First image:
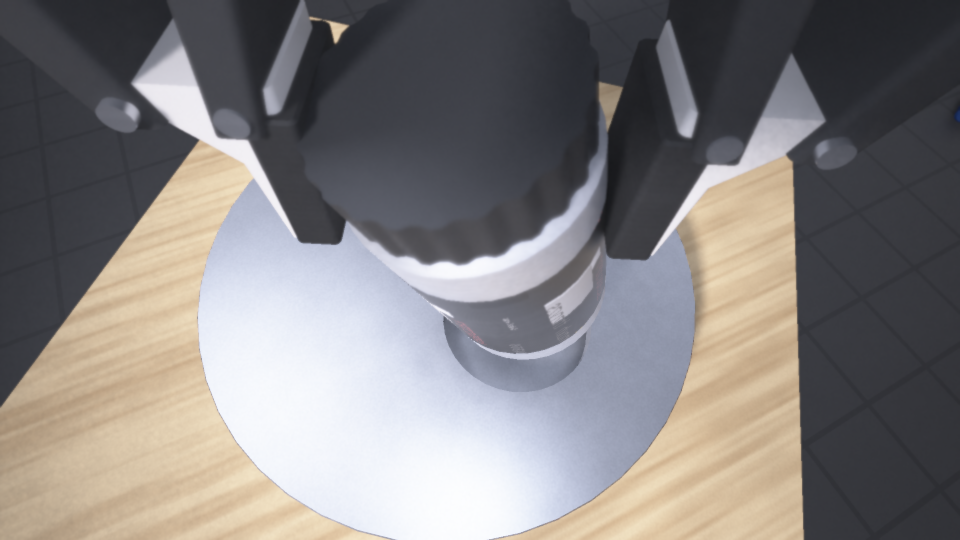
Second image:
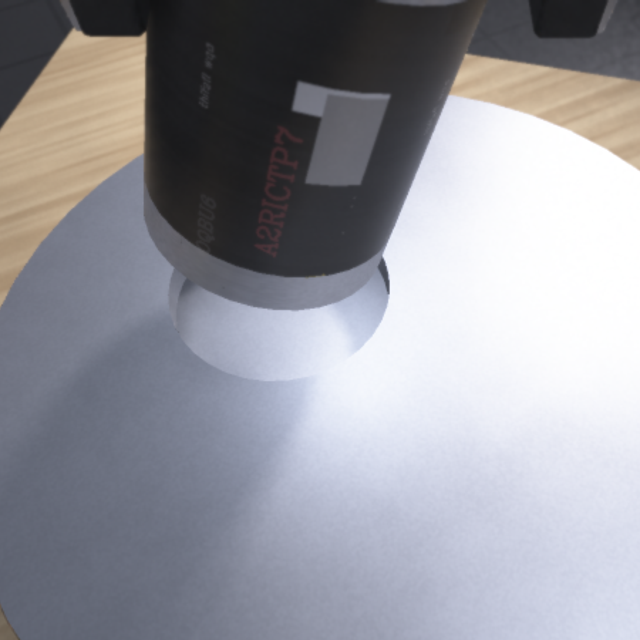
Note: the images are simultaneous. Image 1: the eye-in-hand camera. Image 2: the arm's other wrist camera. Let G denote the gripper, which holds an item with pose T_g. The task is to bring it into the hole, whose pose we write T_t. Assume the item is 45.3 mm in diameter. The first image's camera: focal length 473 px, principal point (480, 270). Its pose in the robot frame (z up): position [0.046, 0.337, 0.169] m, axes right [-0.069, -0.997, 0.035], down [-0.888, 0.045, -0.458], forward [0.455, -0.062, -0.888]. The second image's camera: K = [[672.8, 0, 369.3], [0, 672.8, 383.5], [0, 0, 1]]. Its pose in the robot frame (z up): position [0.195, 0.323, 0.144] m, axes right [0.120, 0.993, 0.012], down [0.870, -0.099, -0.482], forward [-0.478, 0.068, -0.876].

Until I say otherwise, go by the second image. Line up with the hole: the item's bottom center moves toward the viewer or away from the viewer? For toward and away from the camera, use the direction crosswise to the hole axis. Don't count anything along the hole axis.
away

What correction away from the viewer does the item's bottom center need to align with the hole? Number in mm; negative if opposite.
+2

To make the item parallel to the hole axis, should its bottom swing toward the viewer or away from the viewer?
away

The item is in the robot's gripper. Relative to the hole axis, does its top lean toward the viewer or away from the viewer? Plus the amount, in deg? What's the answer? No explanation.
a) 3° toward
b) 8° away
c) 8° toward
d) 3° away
d
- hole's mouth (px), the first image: (517, 317)
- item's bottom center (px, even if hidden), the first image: (525, 283)
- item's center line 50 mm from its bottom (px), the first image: (487, 199)
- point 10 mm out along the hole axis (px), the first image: (520, 305)
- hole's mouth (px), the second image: (279, 284)
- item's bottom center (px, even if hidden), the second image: (267, 226)
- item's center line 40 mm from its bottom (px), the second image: (310, 22)
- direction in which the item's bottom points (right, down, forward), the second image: [-0.28, 0.56, 0.78]
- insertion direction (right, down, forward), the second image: [-0.01, 0.48, 0.88]
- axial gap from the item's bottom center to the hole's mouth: 21 mm
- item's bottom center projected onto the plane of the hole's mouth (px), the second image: (278, 293)
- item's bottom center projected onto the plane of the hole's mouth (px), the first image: (517, 311)

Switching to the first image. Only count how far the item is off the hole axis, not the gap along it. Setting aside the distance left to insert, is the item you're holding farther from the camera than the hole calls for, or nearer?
Farther

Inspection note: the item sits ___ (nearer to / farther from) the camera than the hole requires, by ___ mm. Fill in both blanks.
Farther from, 2 mm

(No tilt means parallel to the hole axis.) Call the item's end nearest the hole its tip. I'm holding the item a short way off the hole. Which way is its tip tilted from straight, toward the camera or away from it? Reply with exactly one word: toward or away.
away
